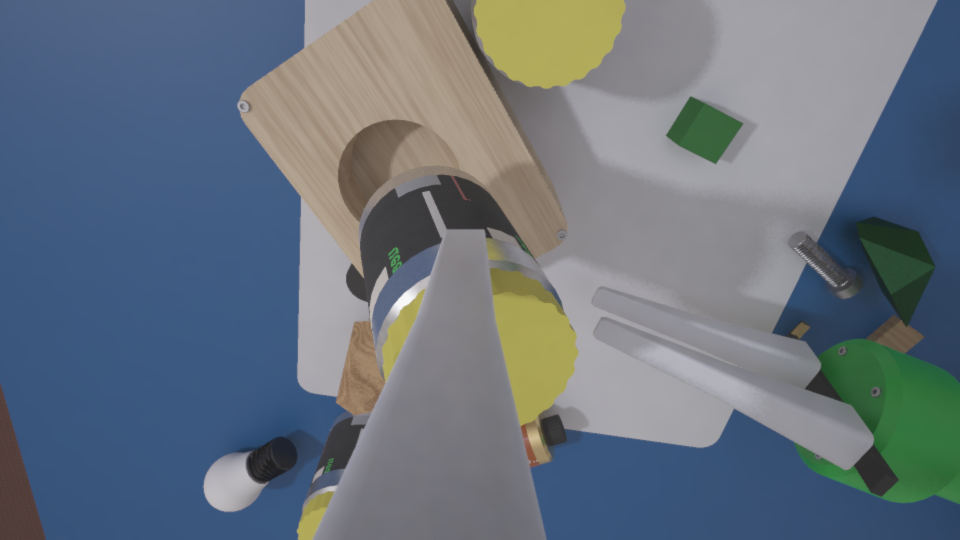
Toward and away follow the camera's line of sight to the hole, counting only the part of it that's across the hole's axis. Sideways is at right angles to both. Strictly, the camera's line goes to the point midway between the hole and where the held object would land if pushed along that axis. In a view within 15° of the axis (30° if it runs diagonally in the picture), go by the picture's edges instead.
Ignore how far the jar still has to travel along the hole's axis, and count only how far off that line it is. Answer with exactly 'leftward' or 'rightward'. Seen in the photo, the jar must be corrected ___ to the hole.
leftward
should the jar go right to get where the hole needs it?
no
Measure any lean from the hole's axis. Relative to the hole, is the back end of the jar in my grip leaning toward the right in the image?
Yes
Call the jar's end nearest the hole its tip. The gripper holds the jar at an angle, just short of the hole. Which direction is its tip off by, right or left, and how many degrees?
Left, 16.6 degrees
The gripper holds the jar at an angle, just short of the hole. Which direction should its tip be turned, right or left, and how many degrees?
Right, 16.6 degrees
